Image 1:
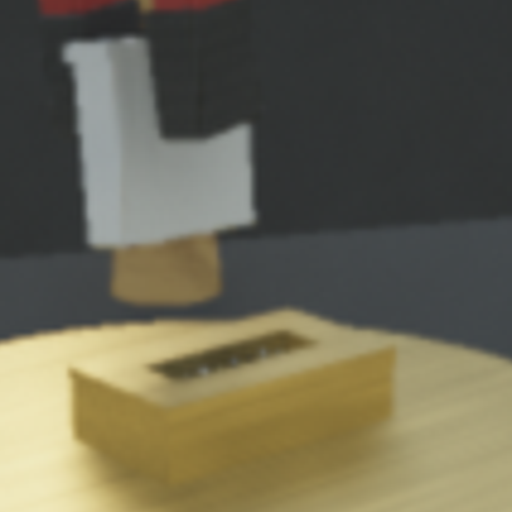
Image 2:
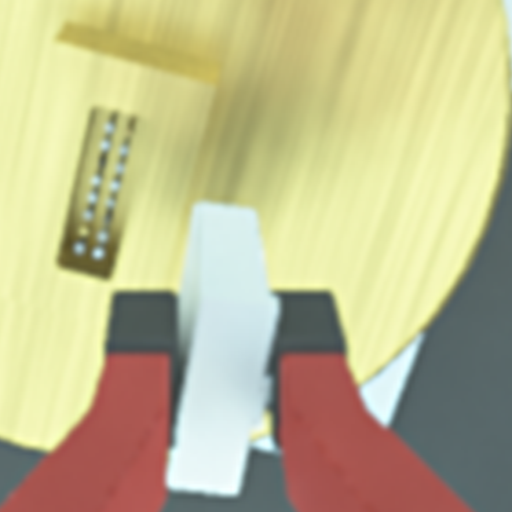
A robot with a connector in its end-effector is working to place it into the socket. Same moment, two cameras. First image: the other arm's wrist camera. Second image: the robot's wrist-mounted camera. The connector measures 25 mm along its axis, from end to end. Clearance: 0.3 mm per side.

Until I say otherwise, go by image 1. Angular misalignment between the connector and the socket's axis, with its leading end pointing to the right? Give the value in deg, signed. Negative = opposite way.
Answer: 3
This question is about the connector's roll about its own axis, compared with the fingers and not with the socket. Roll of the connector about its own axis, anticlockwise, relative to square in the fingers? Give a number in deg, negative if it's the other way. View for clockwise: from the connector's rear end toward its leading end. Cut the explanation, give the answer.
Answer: -9
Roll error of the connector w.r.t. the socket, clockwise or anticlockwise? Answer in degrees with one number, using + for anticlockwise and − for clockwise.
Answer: 5
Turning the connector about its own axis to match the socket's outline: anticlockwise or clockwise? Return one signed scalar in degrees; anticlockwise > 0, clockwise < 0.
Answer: -5
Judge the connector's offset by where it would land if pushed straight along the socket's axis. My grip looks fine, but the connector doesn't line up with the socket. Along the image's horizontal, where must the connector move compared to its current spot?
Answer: To the right of it.
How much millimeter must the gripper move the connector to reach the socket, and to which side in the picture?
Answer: 8 mm to the right
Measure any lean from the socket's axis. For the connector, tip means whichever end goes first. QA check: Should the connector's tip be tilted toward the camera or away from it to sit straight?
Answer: The tip should be tilted 7° away from the camera.
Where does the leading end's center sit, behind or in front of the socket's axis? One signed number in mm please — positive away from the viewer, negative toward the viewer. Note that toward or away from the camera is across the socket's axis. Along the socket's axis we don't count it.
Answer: 15
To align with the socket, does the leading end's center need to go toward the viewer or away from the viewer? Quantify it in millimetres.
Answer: 15 mm toward
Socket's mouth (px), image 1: (233, 354)
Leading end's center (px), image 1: (173, 233)
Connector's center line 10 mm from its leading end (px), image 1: (168, 156)
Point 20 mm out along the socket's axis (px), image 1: (232, 198)
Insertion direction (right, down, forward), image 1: [0.03, 0.89, 0.45]
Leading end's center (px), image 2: (210, 288)
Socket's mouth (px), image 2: (102, 196)
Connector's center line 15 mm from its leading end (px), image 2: (215, 352)
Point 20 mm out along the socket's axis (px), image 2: (77, 258)
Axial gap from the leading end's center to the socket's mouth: 12 mm
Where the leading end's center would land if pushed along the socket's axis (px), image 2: (216, 249)
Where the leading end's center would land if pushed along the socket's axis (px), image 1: (174, 322)
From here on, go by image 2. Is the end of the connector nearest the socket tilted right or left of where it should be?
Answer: left
